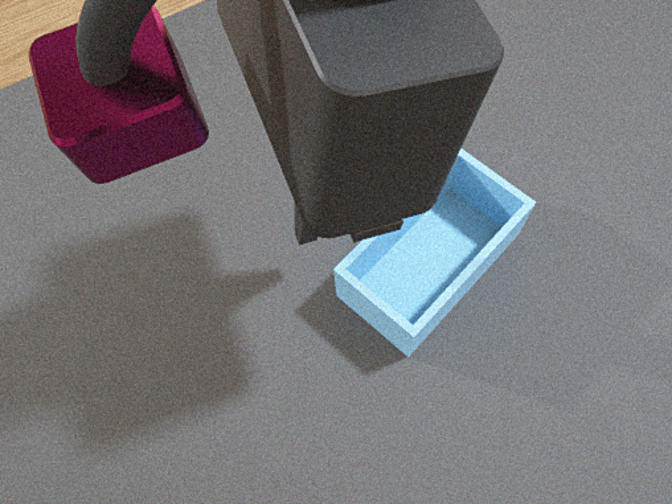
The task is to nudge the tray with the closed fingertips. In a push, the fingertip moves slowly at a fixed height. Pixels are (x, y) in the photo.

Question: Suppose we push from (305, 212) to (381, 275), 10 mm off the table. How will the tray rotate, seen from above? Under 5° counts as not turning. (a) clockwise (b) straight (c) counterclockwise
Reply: c

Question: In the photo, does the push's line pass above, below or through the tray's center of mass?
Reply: Below it

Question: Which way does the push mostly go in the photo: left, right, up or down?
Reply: right
